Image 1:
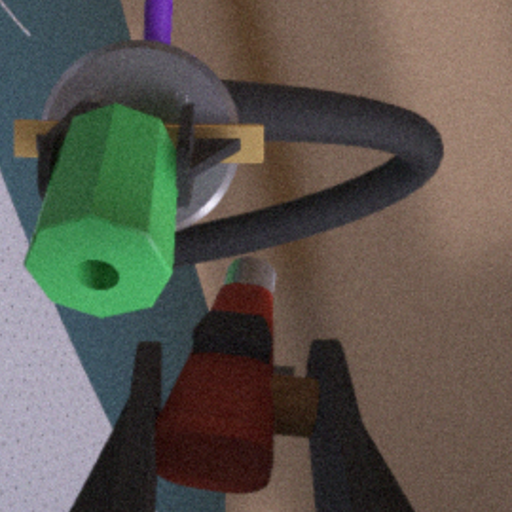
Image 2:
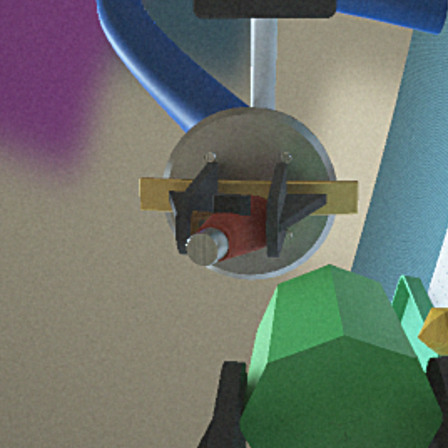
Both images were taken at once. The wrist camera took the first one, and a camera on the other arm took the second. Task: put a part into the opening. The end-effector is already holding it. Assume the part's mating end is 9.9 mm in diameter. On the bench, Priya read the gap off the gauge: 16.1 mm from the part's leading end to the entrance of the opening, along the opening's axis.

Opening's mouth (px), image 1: [97, 275]
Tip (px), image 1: [251, 273]
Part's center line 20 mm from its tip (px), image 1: [235, 348]
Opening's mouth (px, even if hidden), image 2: [328, 333]
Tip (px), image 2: [202, 250]
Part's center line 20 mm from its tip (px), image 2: [224, 236]
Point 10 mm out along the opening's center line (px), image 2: [326, 320]
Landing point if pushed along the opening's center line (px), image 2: [191, 263]
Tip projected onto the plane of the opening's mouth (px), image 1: [247, 221]
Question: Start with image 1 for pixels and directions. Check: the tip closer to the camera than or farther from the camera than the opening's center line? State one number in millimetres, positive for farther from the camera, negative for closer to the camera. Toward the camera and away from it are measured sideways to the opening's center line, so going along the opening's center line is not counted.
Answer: -20
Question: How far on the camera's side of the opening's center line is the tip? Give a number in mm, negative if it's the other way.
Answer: +20
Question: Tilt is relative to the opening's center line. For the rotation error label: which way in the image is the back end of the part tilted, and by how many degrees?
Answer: Left, 11°
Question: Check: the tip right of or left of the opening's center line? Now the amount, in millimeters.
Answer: 33 mm right
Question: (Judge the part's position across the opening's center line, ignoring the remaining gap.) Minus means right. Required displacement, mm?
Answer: 33 mm
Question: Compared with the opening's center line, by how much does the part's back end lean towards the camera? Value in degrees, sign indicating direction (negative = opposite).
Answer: 0
